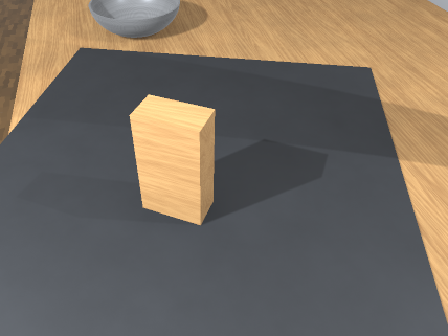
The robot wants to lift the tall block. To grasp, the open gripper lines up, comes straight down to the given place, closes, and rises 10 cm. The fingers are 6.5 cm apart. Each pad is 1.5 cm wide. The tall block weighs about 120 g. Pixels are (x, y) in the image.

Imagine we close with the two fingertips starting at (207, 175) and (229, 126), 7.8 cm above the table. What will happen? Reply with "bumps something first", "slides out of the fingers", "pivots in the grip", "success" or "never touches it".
success
